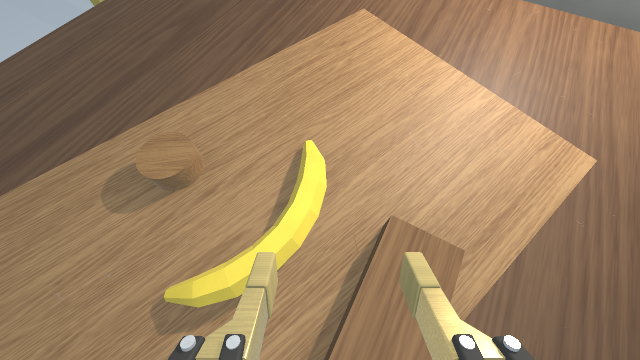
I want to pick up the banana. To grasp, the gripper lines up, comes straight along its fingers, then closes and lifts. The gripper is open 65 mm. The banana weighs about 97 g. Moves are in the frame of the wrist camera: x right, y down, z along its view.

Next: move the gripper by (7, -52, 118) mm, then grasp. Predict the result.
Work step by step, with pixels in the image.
Open fingertips: (304, 173) and (369, 173)
Their height above the table: 13 mm
Way in: a finger hits the banana at (294, 198).
Answer: A finger hits the banana on the way in.
